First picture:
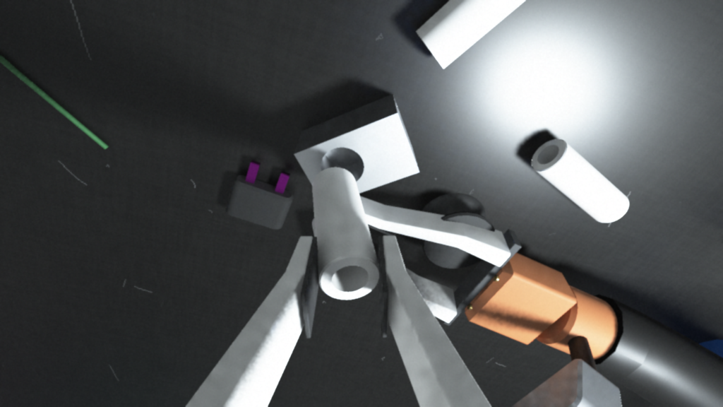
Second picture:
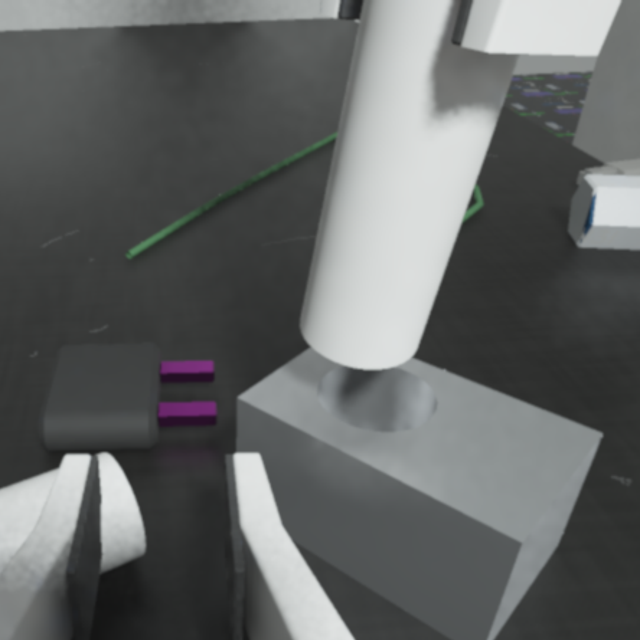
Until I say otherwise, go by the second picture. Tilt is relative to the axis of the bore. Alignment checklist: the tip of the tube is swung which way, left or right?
left
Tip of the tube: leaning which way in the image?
Left
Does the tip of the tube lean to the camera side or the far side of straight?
It leans to the far side, by 6°.
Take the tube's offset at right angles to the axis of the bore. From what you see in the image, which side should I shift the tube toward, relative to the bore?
The right
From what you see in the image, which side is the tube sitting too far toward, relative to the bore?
The left
